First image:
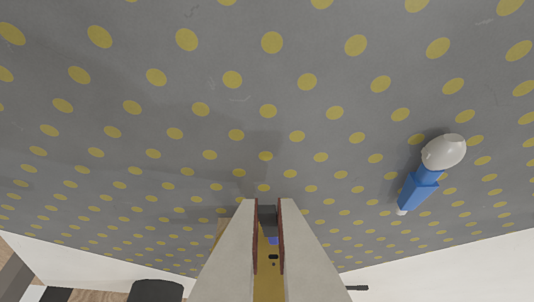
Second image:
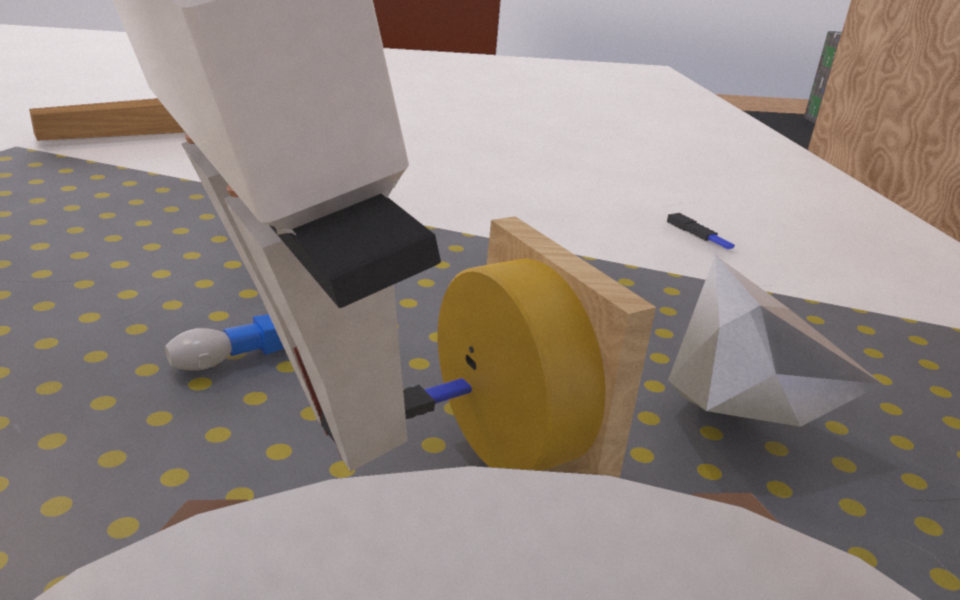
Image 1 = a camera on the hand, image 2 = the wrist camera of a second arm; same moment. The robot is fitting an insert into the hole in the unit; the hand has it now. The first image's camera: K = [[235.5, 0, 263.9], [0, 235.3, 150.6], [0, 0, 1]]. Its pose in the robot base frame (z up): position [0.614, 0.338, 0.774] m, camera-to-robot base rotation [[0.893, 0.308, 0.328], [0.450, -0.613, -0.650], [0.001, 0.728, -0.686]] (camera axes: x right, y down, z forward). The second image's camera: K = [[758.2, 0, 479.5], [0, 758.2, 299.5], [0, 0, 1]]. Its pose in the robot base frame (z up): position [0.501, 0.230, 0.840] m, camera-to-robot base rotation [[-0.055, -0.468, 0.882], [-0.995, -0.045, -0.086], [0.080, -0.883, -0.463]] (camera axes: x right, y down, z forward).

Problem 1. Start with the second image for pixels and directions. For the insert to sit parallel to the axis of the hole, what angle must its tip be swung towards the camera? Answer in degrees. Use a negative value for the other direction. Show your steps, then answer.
If it were straight, the insert would be seen about 63° from end-on
It's seen about 58° from end-on
Its rear end leans 63 - 58 = 5° nearer to the camera, so its tip points further from the camera
Answer: +5

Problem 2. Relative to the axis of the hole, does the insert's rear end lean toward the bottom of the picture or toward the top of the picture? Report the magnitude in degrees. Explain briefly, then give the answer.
Tip at (466, 385)
30 mm back along its center line: (374, 413)
If it were straight, that would be at (369, 411)
The difference has a component of 3.1 px toward the bottom of the picture
At about 3.76 px/mm, that's 3.1 / 3.76 = 0.8 mm
Its rear end leans asin(0.8 / 30) = 2° that way, so its tip points toward the top of the picture
Answer: 2 degrees down

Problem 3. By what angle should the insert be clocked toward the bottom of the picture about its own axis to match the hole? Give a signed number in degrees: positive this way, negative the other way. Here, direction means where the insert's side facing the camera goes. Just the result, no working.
-2

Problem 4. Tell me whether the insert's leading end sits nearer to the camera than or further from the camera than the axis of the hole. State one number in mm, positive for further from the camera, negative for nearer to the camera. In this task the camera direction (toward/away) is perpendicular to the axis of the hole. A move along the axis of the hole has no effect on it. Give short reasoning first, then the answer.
The second image: tip at (466, 385), hole at (470, 362)
The first image: tip at (273, 242), hole at (273, 256)
Let g be the gap along the axis, d the offset away from the second image's camera, and s the offset downward in the second image
s ≈ 6.0 mm
In the second image it looks 2.9 mm out along the axis: 0.89 g + 0.46 d - 0.01 s = 2.9
In the first image it looks 0.0 mm across the axis (right is positive): 0.75 d - 0.66 s = 0.0
Solving: g = 0.6 mm, d = 5.3 mm
Answer: +5.3
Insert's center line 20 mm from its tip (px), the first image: (270, 229)
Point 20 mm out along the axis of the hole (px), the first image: (273, 242)
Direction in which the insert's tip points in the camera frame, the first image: [0.11, 0.65, 0.75]
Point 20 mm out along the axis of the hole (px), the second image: (407, 378)
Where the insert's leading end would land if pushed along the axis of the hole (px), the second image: (468, 384)
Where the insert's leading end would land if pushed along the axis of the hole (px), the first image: (273, 242)
